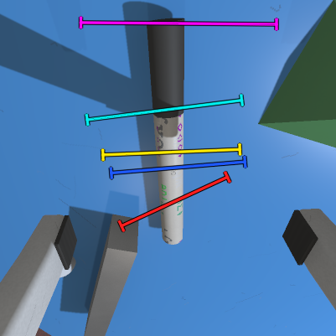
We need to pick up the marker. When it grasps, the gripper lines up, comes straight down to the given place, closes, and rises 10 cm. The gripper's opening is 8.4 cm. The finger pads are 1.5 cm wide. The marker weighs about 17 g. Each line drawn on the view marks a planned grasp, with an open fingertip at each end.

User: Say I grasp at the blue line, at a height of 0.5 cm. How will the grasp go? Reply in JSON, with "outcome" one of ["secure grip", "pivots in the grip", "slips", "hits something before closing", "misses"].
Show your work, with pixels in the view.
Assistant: Open fingertips: (111, 173) and (244, 161)
Way in: clear.
The fingers overlap it by 1.1 cm from their tips.
Width at the pads: 1.6 cm
Once gripped, the pads press on it head-on.
Weight: about 17 g
Center of mass: (169, 159), 0.8 cm horizontally from the middle of where it's gripped
The pads can hold that.
Answer: {"outcome": "secure grip"}
